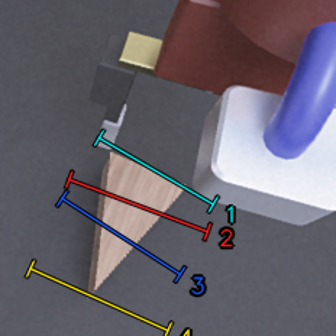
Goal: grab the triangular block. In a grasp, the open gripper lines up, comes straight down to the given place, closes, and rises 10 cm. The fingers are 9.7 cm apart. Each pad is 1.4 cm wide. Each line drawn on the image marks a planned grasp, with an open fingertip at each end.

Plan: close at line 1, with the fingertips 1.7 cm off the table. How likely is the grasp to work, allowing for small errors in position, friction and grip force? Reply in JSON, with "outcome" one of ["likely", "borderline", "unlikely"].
{"outcome": "unlikely"}
